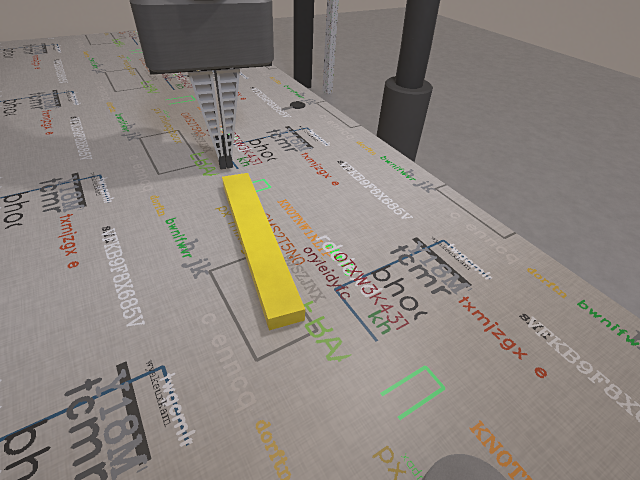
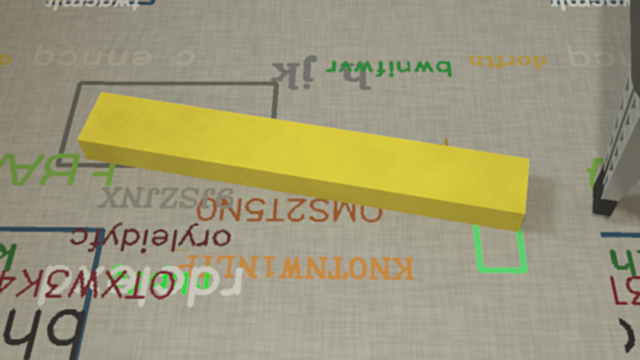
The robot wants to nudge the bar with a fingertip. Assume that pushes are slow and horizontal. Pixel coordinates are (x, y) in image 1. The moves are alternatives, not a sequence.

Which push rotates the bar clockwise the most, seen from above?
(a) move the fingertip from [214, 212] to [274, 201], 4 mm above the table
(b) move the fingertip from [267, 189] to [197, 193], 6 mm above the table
(a)

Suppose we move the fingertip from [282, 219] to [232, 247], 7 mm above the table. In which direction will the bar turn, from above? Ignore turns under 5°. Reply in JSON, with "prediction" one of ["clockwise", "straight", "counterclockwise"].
{"prediction": "counterclockwise"}

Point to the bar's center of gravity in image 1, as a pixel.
[256, 236]

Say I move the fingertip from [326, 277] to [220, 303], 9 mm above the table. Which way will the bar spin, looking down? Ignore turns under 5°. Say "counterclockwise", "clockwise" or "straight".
clockwise

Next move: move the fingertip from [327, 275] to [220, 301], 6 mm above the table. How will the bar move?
It slides, and turns clockwise by about 30° (seen from above).

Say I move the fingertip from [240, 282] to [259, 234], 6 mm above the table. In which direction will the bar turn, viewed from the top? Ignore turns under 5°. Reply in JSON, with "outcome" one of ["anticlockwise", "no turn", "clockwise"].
{"outcome": "anticlockwise"}

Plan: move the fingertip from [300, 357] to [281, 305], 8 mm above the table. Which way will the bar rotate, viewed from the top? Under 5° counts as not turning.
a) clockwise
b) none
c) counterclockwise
b

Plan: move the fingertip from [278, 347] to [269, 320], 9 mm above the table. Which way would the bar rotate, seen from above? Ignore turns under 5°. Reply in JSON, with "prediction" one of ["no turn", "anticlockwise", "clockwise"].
{"prediction": "no turn"}
